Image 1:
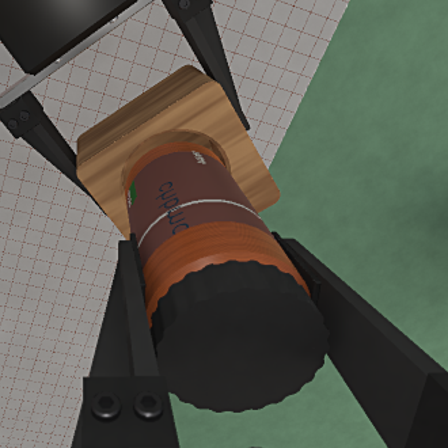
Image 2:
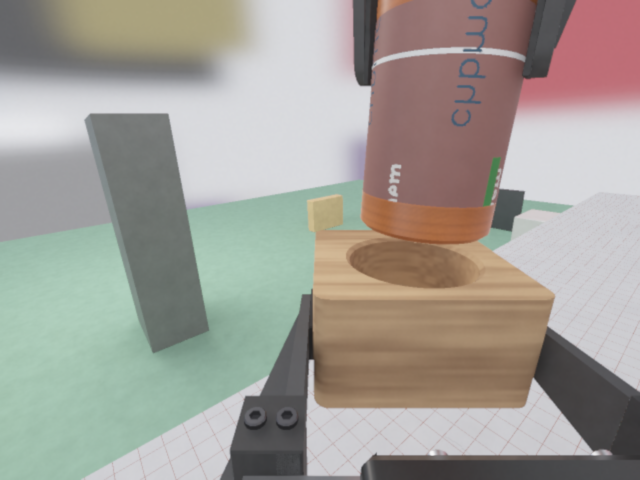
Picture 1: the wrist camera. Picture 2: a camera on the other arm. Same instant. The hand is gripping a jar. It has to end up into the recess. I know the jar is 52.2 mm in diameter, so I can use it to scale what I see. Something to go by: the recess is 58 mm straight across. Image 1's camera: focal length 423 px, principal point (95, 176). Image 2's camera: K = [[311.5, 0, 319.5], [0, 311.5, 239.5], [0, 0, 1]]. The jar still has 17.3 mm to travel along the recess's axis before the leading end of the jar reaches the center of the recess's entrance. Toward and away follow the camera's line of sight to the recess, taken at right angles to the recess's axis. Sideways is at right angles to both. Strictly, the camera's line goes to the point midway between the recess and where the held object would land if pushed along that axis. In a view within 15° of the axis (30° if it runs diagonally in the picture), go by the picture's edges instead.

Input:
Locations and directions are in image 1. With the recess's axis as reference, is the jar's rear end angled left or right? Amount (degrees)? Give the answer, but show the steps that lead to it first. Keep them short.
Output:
Leading end at (175, 188)
50 mm back along its center line: (197, 244)
If it were straight, that would be at (202, 242)
The difference has a component of 4.8 px left
At about 2.51 px/mm, that's 4.8 / 2.51 = 1.9 mm
Its rear end leans asin(1.9 / 50) = 2° that way, so its leading end points right
Answer: left, 2°
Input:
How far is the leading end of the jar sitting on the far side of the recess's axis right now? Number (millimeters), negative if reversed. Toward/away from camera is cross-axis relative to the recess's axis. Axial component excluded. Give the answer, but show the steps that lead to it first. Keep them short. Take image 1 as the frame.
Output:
Image 1: leading end at (175, 188), recess at (175, 182)
Image 2: leading end at (420, 225), recess at (411, 257)
Let g be the gap along the axis, d the offset away from image 1's camera, and s the offset to the right in image 1
s ≈ -1.3 mm
In image 1 it looks 2.8 mm out along the axis: 0.47 g + 0.88 d + 0.01 s = 2.8
In image 2 it looks 14.1 mm out along the axis: 0.93 g + 0.35 d - 0.07 s = 14.1
Solving: g = 17.3 mm, d = -6.1 mm
Answer: -6.1
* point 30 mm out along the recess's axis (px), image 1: (188, 208)
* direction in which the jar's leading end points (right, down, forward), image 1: [-0.01, -0.43, 0.90]
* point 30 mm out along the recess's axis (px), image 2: (418, 194)
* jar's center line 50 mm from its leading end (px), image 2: (439, 99)
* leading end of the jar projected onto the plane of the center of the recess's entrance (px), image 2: (416, 262)
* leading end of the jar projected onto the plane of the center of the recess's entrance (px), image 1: (169, 174)
